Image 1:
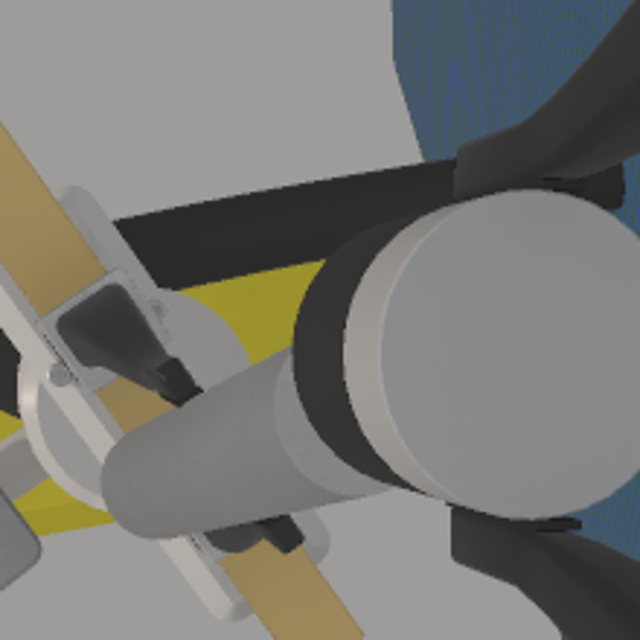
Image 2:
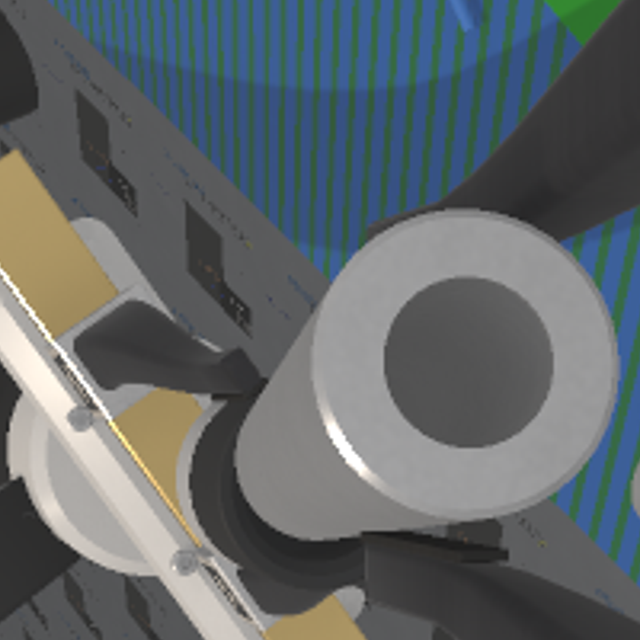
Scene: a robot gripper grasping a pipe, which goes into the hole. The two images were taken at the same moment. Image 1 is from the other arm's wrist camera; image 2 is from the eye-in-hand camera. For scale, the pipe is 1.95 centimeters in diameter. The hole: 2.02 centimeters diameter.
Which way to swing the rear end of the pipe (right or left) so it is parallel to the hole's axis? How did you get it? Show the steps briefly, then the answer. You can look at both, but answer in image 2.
Leading end at (317, 458)
50 mm back along its center line: (371, 424)
If it were straight, that would be at (457, 472)
The difference has a component of 83.9 px left
At about 10.52 px/mm, that's 83.9 / 10.52 = 8.0 mm
Its rear end leans asin(8.0 / 50) = 9° that way, so its leading end points right
Answer: right
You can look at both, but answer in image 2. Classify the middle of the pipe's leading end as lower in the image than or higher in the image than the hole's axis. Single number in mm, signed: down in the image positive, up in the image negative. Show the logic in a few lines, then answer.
Leading end at (317, 458), hole at (320, 485)
Gap along the axis ≈ 18.0 mm
Pushed straight in, it lands at (282, 454)
Its miss has a component of 31.5 px up in the image
Scale that way ≈ 7.72 px/mm
Offset = 31.5 / 7.72 = 4.1 mm
Answer: -4.1
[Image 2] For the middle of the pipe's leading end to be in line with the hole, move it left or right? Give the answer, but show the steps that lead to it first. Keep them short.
Leading end at (317, 458), hole at (320, 485)
Gap along the axis ≈ 18.0 mm
Pushed straight in, it lands at (282, 454)
Its miss has a component of 38.4 px left
Scale that way ≈ 7.5 px/mm
Offset = 38.4 / 7.5 = 5.1 mm
Answer: right
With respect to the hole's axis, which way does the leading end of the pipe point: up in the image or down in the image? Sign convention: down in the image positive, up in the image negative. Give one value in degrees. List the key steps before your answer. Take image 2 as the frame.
Leading end at (317, 458)
50 mm back along its center line: (371, 424)
If it were straight, that would be at (457, 472)
The difference has a component of 48.2 px up in the image
At about 11.06 px/mm, that's 48.2 / 11.06 = 4.4 mm
Its rear end leans asin(4.4 / 50) = 5° that way, so its leading end points down in the image
Answer: 5
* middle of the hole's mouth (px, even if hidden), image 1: (423, 353)
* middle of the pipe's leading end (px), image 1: (357, 408)
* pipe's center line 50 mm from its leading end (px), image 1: (235, 453)
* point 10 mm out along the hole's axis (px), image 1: (394, 352)
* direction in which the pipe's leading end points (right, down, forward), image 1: [0.42, -0.14, -0.90]
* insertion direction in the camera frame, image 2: [-0.30, 0.00, 0.95]
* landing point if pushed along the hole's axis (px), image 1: (405, 415)
